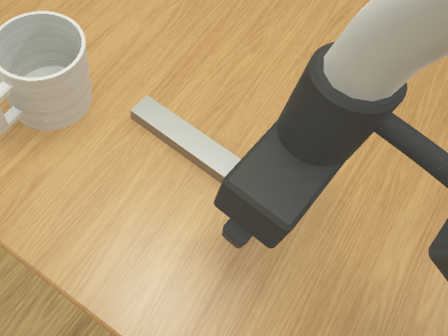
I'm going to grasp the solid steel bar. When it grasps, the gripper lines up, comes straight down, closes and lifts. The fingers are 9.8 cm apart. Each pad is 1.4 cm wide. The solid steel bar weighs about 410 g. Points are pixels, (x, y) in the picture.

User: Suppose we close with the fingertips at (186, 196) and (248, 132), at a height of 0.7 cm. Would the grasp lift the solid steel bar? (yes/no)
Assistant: yes
